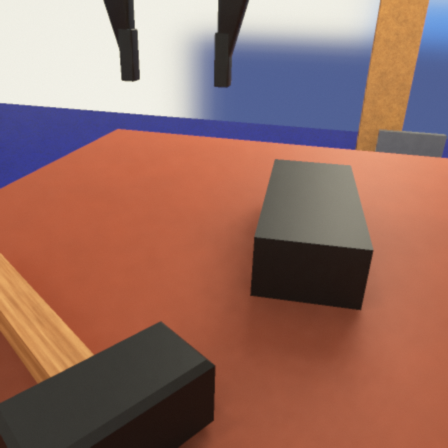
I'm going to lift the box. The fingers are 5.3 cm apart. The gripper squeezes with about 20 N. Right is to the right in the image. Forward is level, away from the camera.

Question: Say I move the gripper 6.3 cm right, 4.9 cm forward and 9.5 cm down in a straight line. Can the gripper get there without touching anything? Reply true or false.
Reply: false
